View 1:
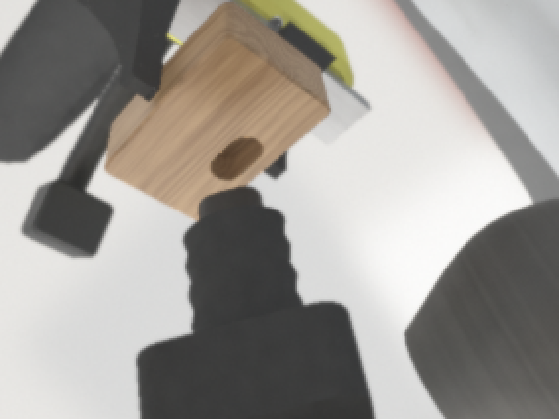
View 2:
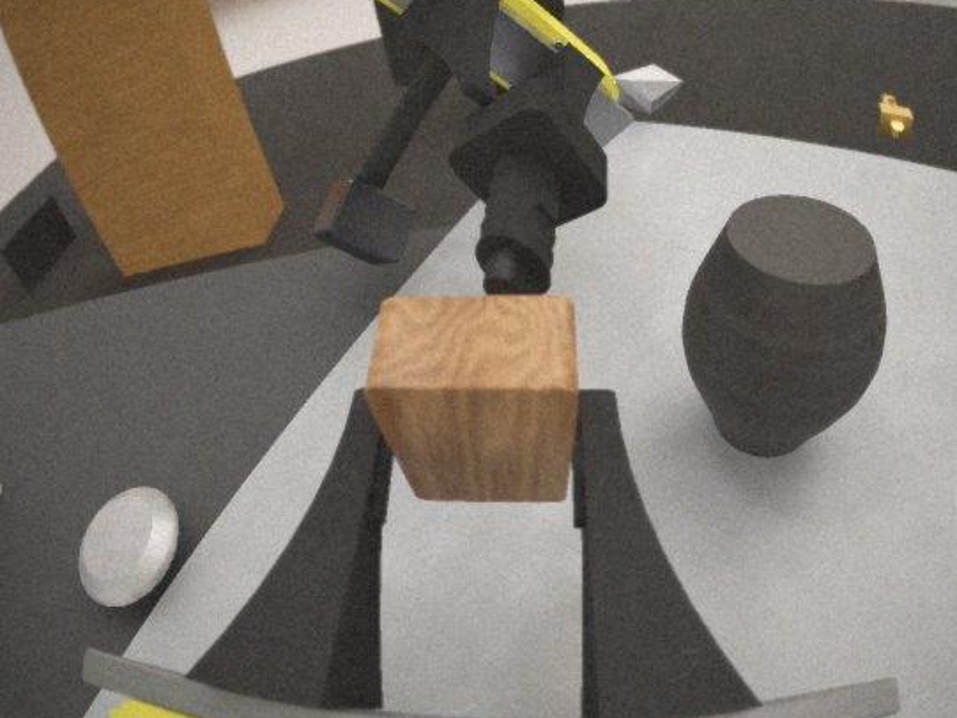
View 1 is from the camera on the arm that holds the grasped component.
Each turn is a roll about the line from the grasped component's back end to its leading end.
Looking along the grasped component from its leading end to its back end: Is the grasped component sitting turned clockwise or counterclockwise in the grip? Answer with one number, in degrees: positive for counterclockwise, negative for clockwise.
-9
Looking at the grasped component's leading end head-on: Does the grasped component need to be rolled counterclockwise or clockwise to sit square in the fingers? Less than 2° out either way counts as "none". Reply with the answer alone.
counterclockwise
